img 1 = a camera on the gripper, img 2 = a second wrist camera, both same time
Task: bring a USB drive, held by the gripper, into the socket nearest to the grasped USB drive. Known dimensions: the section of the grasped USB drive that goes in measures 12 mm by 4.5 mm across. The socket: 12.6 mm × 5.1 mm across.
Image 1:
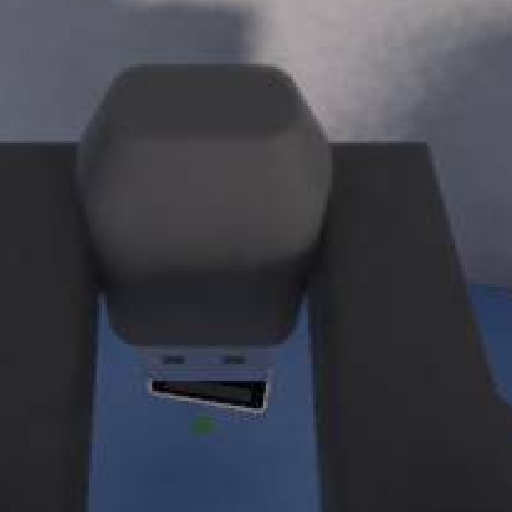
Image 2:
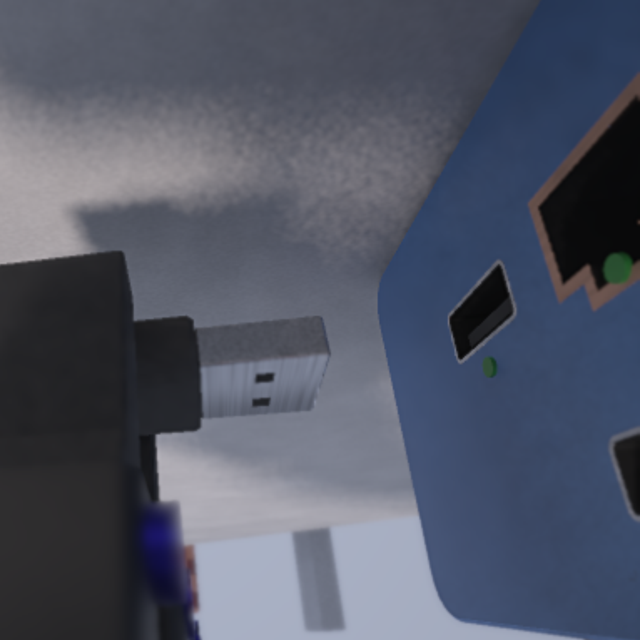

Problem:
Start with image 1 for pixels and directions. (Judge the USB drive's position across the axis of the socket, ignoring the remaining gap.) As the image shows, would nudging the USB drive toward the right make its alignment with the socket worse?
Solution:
No

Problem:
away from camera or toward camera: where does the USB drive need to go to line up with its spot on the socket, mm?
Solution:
away from camera, 4 mm

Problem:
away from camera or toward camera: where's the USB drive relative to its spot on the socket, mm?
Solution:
toward camera, 4 mm

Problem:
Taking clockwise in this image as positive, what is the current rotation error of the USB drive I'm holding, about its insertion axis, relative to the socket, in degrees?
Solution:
-10°

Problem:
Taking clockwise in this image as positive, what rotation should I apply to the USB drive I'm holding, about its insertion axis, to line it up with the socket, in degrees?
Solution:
+10°

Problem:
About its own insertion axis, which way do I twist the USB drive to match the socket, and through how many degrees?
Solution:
Clockwise, through 10 degrees.
